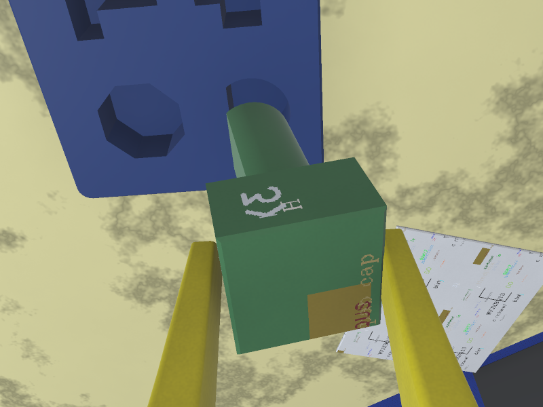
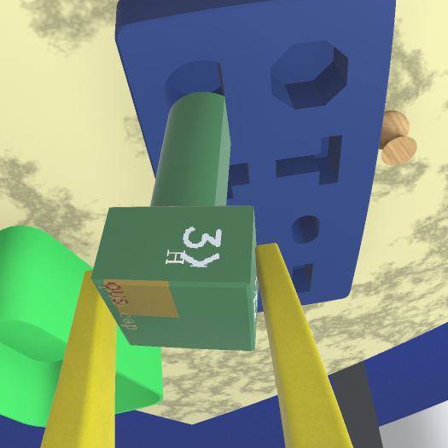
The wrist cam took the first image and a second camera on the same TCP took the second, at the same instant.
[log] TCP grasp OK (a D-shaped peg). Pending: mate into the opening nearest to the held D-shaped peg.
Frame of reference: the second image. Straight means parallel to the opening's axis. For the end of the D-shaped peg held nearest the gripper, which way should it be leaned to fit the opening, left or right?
right
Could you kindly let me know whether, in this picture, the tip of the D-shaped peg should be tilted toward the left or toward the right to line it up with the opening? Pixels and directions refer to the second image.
The tip should be tilted toward the left.
